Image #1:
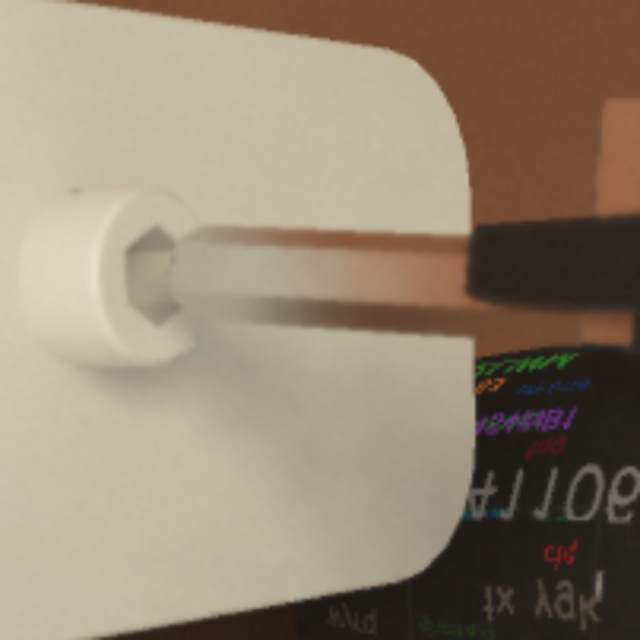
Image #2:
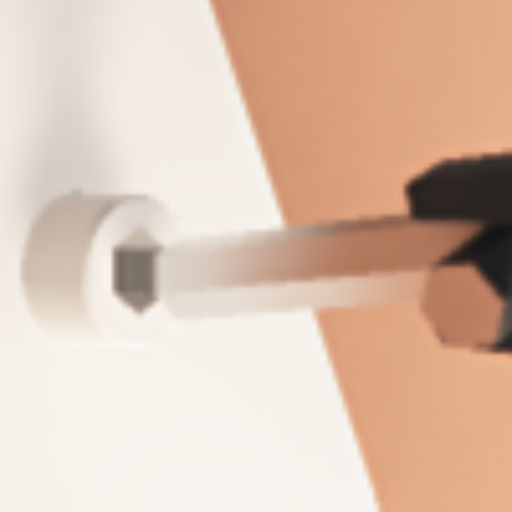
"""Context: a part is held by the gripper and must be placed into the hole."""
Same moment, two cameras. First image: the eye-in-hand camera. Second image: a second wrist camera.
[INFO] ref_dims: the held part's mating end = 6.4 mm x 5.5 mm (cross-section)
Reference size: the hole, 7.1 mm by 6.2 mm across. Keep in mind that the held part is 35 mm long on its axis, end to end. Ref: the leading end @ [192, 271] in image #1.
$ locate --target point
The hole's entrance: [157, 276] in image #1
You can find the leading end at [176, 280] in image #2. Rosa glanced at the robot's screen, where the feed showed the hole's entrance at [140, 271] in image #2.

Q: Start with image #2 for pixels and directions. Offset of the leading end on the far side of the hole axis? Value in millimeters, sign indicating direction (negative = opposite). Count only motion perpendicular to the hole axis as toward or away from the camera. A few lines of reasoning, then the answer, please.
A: Image #2: leading end at [176, 280], hole at [140, 271]
Image #1: leading end at [192, 271], hole at [157, 276]
Let g be the gap along the axis, d the offset away from image #2's camera, and s the offset downward in image #2
s ≈ 0.6 mm
In image #2 it looks 2.7 mm out along the axis: 0.73 g + 0.68 d = 2.7
In image #1 it looks 2.3 mm out along the axis: 0.74 g - 0.36 d - 0.57 s = 2.3
Solving: g = 3.6 mm, d = 0.1 mm
Answer: 0.1
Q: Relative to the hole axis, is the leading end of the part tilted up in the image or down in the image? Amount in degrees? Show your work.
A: Leading end at [176, 280]
20 mm back along its center line: [390, 258]
If it were straight, that would be at [387, 287]
The difference has a component of 28.3 px up in the image
At about 14.07 px/mm, that's 28.3 / 14.07 = 2.0 mm
Its rear end leans asin(2.0 / 20) = 6° that way, so its leading end points down in the image
Answer: down, 6 deg
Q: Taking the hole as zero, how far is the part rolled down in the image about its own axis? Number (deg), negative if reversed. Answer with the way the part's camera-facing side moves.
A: -8
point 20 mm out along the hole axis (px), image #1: [398, 267]
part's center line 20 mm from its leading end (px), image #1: [453, 285]
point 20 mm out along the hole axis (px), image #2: [345, 277]
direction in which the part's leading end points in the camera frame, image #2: [-0.83, 0.08, 0.54]
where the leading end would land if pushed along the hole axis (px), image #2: [141, 278]
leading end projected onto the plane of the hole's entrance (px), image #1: [151, 273]
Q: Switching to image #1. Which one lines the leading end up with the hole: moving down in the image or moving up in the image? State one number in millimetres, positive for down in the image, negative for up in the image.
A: 0.2
